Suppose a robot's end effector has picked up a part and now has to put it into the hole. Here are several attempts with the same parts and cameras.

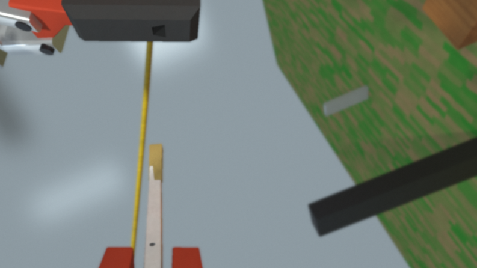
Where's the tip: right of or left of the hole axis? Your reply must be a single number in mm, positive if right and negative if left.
0

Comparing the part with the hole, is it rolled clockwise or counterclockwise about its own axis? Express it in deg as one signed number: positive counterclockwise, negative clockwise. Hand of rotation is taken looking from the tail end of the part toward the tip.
0

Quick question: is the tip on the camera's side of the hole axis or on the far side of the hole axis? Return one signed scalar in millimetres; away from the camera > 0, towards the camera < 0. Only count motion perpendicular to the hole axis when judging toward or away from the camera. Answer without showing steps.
0

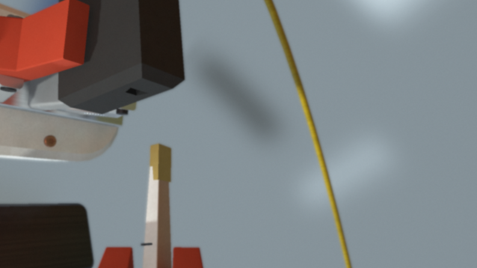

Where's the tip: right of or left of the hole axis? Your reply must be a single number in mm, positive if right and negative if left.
5

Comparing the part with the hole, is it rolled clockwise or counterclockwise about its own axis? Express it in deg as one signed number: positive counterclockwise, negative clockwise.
-11

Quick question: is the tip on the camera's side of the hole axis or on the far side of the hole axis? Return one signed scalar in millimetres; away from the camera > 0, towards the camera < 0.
-5

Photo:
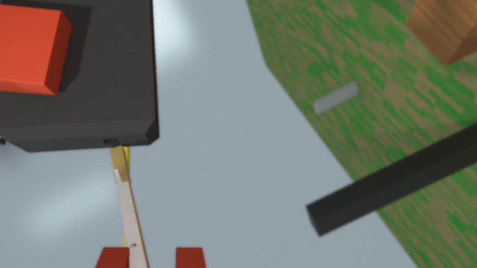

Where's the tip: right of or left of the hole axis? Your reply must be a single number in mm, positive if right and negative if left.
1

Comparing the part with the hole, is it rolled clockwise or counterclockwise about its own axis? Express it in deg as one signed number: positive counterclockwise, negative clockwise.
-1

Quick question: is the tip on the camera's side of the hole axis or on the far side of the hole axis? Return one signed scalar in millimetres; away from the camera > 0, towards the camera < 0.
5

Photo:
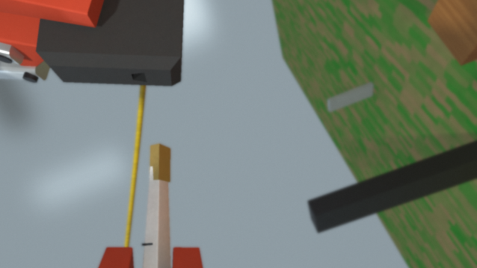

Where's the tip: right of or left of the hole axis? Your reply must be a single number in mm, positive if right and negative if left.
6

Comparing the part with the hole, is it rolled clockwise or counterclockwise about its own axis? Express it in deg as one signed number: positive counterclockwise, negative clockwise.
25

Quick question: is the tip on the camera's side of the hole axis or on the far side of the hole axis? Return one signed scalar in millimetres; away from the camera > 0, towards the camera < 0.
-1

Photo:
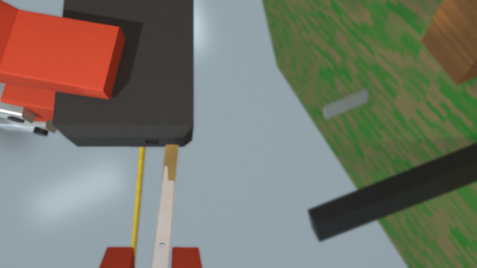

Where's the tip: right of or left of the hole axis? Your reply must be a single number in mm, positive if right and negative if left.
5

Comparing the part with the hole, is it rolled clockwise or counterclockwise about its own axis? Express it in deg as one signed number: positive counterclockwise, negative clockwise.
-3

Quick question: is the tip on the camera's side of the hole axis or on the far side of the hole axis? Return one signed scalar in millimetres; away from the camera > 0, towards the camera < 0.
-6
